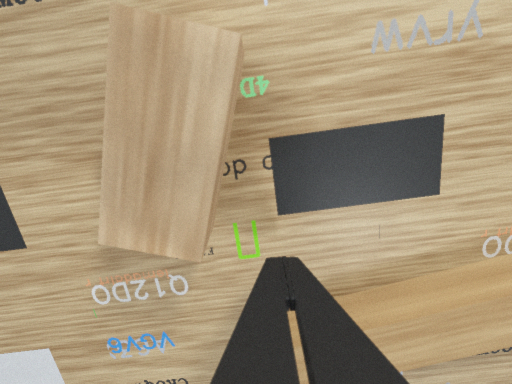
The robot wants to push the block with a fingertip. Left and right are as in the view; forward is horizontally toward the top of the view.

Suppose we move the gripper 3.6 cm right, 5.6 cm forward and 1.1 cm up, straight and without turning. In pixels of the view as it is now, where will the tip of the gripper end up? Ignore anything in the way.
(404, 124)

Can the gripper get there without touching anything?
Yes.
